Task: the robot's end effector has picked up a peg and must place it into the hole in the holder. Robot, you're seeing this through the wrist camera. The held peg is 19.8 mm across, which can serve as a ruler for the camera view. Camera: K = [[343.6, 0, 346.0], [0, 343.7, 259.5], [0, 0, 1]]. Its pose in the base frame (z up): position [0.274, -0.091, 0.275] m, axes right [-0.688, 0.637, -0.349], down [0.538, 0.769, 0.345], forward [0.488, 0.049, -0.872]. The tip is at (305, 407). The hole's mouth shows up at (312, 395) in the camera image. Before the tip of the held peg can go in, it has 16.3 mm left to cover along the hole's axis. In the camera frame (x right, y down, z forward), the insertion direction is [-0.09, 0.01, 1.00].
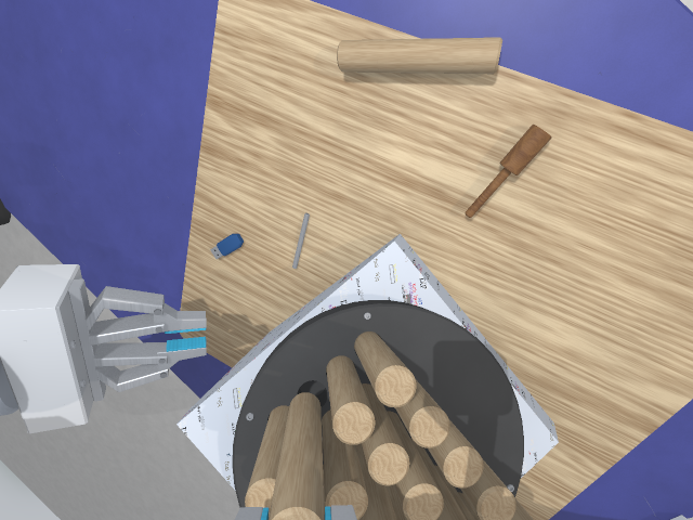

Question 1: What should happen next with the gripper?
Move the peg 4.3 mm right and 1.1 mm to the near side. Then push it straight in.
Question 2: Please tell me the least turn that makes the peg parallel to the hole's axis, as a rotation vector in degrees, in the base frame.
[0, 0, 0]
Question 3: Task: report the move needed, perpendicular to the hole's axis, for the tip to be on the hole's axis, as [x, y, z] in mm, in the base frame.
[-3.3, 2.1, -2.2]
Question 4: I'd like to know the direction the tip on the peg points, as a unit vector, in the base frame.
[0.56, 0.01, -0.83]
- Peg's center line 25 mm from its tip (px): (303, 425)
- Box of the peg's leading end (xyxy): [291, 393, 318, 420]
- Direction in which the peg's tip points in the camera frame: [-0.09, 0.02, 1.00]
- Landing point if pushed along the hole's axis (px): (305, 397)
